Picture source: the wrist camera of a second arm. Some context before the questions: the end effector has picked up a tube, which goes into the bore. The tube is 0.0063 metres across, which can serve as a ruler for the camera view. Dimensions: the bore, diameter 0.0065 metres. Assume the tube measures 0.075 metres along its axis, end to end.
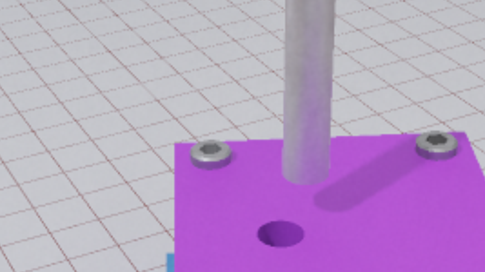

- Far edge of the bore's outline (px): [280, 220]
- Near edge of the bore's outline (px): [280, 247]
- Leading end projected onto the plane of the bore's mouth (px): [305, 218]
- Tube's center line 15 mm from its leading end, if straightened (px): [306, 73]
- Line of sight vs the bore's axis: 55.8 degrees
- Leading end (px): [305, 172]
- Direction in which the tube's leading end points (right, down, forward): [0.03, 0.87, 0.50]

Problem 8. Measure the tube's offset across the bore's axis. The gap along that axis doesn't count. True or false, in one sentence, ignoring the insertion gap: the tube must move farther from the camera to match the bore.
False, it must not move farther from the camera.

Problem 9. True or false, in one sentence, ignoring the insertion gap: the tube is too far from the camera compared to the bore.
True, it is too far from the camera.
